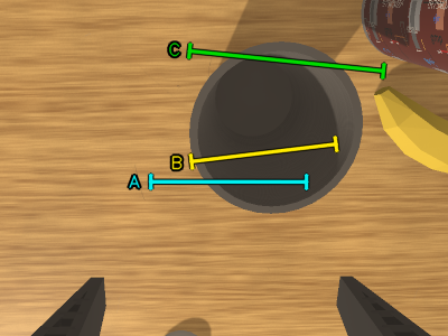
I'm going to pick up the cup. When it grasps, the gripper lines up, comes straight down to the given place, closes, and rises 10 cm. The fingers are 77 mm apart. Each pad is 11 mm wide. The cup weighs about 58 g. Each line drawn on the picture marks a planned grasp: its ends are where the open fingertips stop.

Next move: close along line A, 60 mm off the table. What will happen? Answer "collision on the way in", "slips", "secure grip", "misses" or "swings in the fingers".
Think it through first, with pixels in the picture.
Open fingertips: (150, 181) and (306, 181)
Way in: a finger hits the cup at (329, 190).
Answer: collision on the way in
